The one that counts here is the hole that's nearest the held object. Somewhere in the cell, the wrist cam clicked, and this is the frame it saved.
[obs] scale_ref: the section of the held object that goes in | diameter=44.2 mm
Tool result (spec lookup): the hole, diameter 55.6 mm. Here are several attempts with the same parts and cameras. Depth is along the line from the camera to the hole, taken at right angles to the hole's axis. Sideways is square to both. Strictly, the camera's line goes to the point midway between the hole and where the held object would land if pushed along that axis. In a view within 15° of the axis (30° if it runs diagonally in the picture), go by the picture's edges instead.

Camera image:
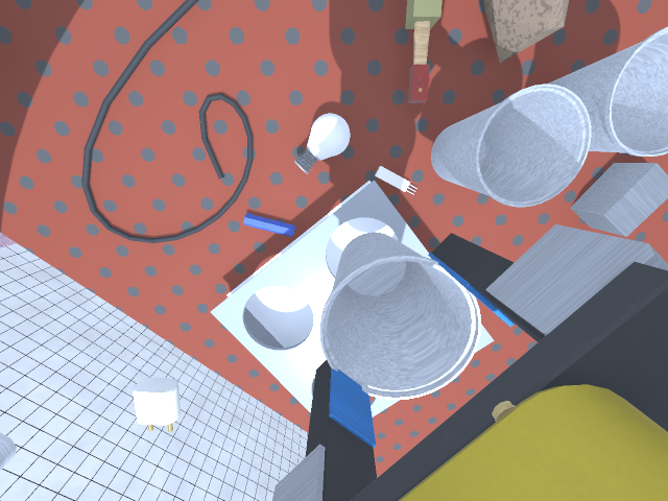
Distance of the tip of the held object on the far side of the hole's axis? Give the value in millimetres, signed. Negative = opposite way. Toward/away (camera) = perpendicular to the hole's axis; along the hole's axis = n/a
2.1
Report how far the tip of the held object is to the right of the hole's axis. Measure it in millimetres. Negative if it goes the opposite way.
3.9

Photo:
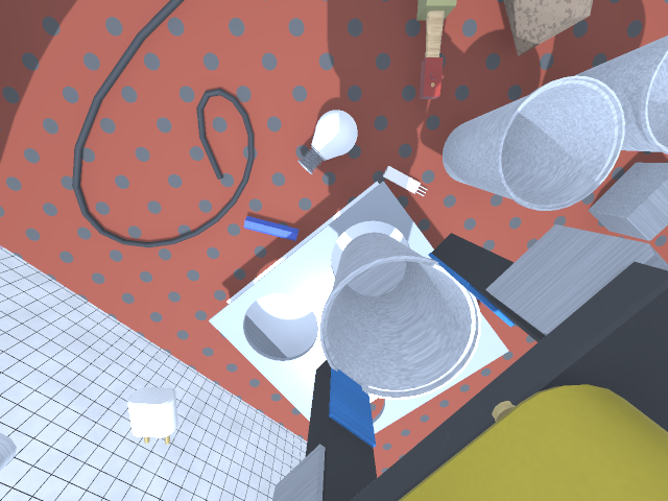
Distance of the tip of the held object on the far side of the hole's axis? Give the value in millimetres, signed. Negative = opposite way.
0.0
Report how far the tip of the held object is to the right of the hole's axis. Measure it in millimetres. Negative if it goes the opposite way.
0.0

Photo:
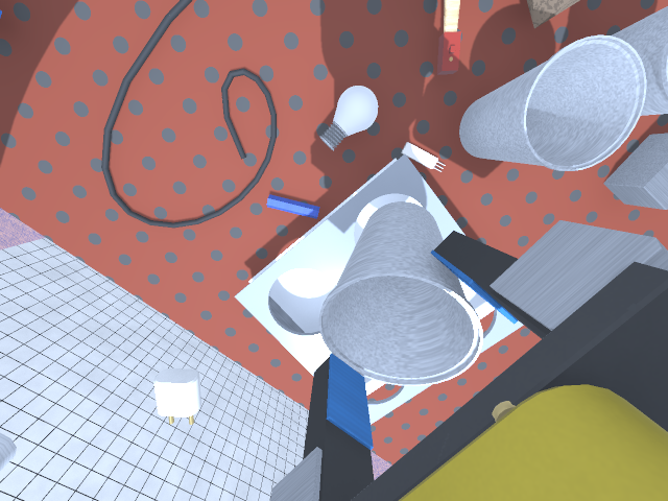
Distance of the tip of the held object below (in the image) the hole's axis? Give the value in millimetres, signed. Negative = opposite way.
-3.7
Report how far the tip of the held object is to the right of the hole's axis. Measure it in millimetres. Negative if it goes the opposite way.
-0.5

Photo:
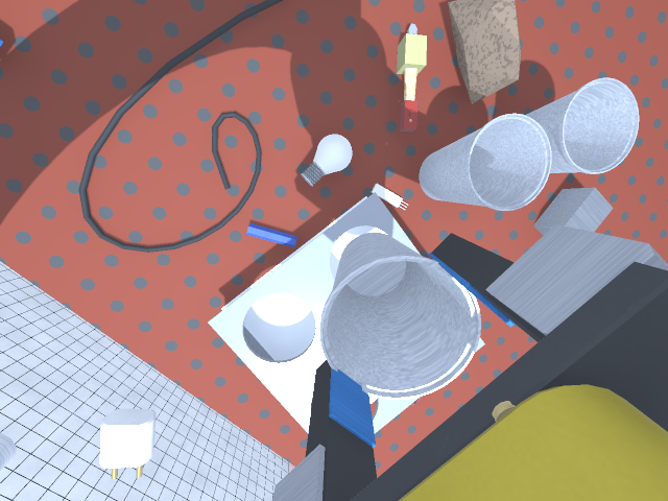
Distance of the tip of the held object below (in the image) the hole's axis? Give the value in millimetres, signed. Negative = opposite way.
-2.3
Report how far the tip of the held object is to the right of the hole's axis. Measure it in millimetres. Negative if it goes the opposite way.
-2.1

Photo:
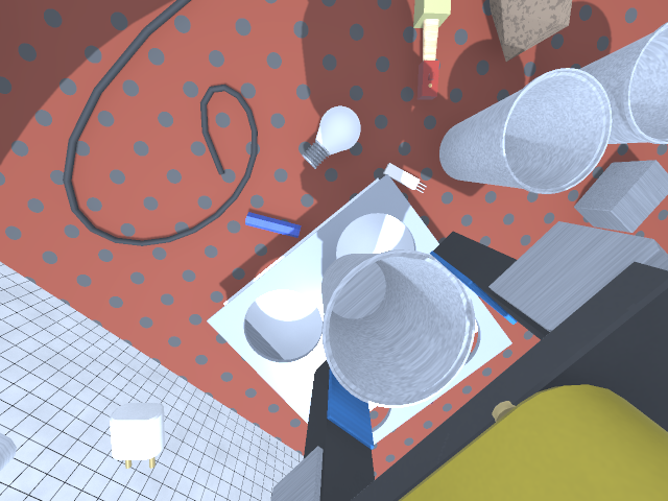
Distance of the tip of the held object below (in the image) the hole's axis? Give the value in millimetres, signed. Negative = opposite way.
19.9
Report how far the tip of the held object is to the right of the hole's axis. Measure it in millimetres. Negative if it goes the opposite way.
-16.2

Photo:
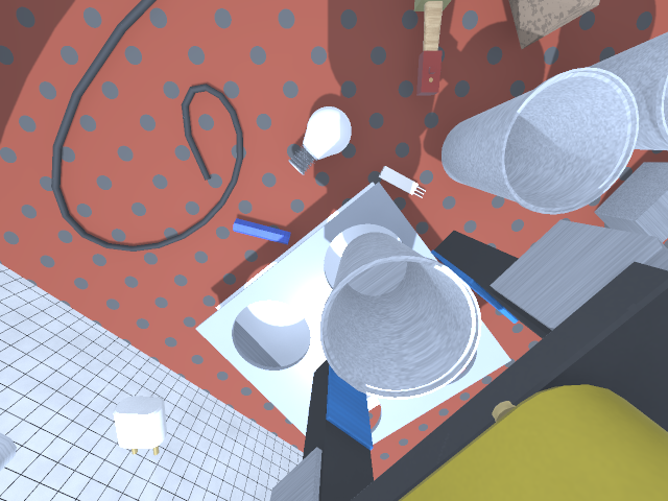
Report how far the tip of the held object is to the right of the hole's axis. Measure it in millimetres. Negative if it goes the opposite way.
4.9

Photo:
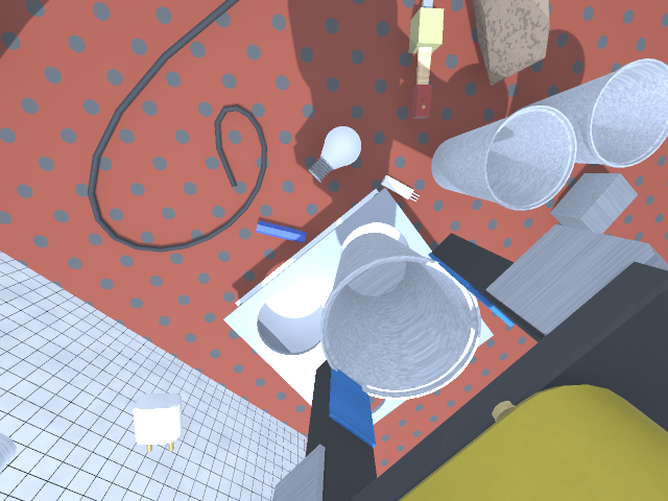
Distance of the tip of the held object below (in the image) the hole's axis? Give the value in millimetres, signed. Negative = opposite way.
-3.5
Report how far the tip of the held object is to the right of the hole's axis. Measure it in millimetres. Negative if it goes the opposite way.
-8.8

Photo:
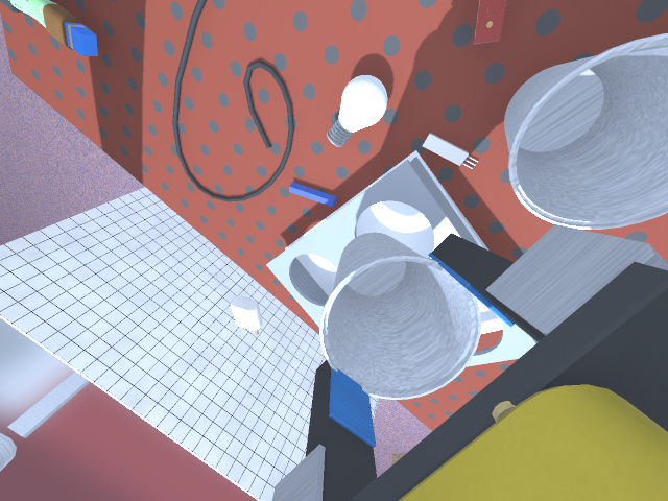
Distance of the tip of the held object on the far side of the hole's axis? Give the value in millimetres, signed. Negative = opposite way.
11.1
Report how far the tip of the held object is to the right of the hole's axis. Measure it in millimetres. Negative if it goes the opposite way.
-2.5
